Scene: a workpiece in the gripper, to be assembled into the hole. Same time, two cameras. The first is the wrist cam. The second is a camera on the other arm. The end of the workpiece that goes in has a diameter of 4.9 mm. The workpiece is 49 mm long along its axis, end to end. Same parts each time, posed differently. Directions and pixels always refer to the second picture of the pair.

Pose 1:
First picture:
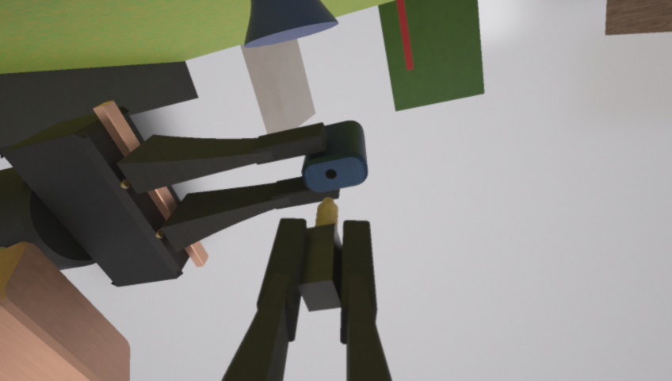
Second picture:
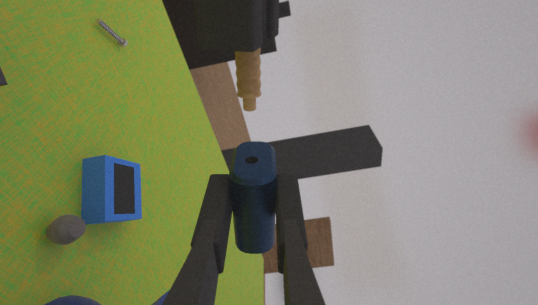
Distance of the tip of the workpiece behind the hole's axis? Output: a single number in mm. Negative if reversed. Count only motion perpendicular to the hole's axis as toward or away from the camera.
0.0
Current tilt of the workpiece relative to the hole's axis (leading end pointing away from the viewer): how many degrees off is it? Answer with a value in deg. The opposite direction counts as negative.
0
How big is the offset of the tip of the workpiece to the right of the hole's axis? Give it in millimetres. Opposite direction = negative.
0.0
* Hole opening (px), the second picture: (251, 159)
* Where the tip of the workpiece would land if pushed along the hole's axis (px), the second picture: (251, 159)

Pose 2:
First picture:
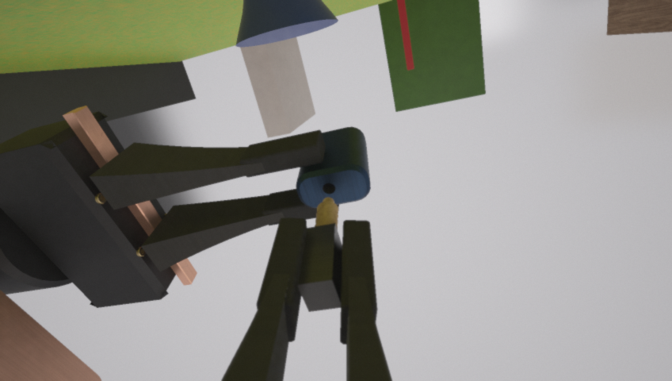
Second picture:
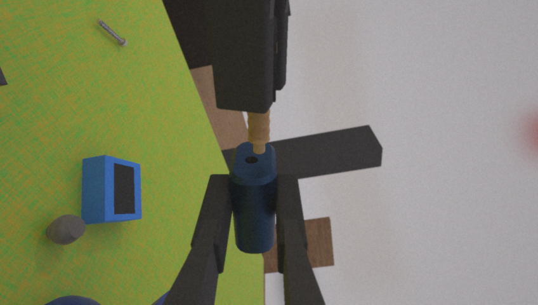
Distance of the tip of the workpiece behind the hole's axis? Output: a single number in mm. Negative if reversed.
-1.0
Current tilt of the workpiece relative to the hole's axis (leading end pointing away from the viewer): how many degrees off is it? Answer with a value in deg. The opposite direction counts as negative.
0
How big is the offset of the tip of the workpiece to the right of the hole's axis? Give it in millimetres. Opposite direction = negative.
3.3
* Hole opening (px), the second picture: (251, 159)
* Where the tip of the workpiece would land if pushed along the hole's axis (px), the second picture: (259, 161)

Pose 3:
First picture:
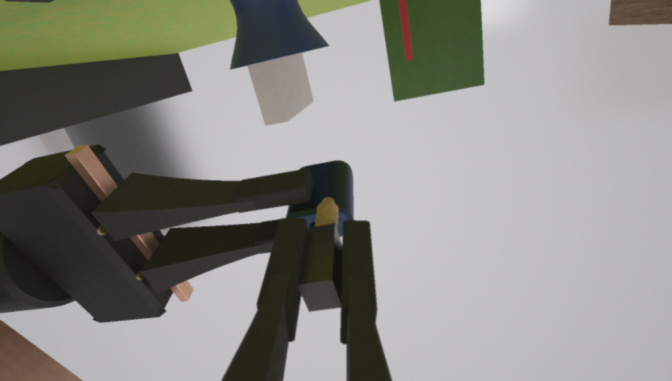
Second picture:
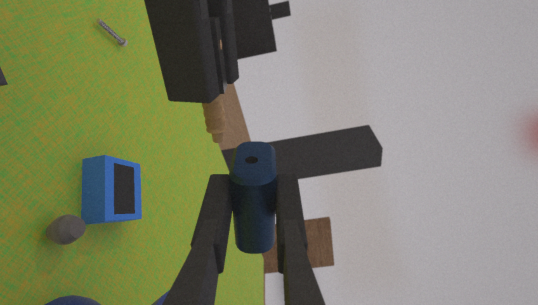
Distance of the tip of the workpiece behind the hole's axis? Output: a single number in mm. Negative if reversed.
12.3
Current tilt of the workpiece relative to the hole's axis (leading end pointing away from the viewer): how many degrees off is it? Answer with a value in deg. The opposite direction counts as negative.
-1
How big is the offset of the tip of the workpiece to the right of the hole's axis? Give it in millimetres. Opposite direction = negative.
-13.6
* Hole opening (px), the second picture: (251, 159)
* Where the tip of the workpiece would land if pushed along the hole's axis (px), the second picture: (219, 147)

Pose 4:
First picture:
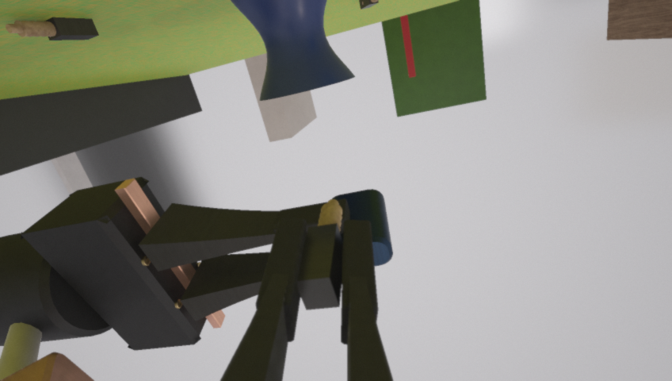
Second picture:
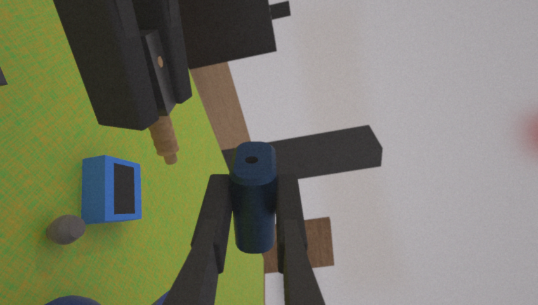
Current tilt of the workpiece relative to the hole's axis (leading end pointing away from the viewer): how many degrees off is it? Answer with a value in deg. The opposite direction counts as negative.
2
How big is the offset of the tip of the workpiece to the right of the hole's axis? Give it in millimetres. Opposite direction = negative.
-32.2
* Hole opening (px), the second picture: (251, 159)
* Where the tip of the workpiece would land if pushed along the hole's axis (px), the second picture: (172, 163)
